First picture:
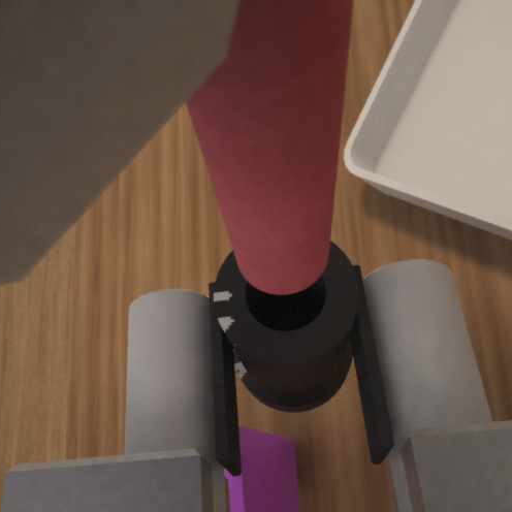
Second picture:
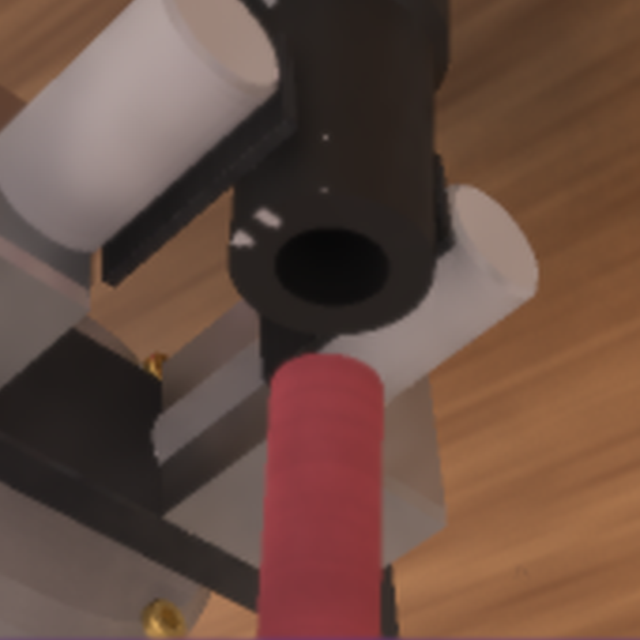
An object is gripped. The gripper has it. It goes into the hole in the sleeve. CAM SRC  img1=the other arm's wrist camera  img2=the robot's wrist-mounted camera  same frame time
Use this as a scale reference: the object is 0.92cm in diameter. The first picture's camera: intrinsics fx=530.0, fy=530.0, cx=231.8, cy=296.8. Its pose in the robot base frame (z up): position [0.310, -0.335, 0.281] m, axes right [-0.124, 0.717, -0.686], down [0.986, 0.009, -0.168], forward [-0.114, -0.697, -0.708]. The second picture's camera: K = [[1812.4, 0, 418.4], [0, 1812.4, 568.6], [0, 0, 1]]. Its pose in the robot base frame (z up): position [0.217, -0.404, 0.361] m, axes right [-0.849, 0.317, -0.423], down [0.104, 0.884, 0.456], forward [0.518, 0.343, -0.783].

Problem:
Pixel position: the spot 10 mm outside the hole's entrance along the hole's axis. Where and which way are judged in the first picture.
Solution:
(281, 260)
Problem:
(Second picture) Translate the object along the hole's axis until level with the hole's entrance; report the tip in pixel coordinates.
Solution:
(331, 270)
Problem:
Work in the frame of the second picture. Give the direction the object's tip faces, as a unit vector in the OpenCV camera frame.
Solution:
[0.00, -0.84, 0.54]
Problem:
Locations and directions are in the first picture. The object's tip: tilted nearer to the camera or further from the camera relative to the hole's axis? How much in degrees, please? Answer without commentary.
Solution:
0°
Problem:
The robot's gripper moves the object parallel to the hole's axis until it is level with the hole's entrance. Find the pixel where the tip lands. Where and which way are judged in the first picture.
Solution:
(286, 293)
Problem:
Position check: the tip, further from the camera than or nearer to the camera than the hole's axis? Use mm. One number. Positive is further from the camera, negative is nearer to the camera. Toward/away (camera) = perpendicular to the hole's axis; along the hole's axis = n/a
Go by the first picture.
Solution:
-0.2
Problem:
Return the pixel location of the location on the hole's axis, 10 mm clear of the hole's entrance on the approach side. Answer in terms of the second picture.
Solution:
(328, 358)
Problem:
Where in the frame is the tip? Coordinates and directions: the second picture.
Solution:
(327, 389)
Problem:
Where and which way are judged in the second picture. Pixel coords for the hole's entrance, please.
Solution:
(332, 268)
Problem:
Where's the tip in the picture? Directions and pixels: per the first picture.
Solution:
(282, 251)
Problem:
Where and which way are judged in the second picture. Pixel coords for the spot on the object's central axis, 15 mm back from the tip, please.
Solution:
(322, 541)
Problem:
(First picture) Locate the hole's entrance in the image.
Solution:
(285, 292)
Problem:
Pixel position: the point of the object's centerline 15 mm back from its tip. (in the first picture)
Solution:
(273, 167)
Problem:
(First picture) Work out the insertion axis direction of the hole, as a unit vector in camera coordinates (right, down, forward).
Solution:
[0.13, 0.32, 0.94]
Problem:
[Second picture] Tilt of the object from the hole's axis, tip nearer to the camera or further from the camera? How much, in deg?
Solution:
0°
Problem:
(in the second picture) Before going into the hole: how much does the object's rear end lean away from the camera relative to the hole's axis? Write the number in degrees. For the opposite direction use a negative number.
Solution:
0
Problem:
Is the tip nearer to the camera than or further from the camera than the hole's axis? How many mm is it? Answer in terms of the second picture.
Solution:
further, 0.3 mm
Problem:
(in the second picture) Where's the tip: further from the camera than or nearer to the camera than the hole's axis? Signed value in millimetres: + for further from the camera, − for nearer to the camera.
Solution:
0.3
